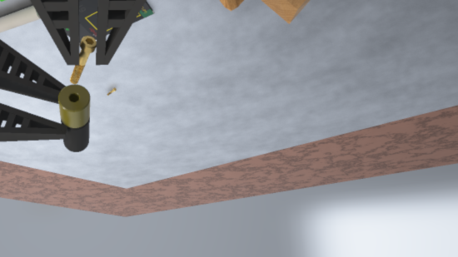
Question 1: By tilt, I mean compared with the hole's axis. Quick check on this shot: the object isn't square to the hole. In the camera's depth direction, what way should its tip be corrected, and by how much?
Away from the camera, 4°
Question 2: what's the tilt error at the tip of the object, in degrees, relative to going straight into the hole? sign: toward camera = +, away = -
+4°
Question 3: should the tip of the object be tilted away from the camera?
yes
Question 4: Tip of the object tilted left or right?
Left
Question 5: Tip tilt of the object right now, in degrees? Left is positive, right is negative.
+17°
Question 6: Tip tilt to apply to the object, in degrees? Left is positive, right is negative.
-17°
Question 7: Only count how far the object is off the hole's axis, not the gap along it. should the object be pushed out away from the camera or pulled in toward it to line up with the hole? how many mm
pulled in toward the camera, 2.3 mm
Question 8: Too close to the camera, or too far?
Too far.
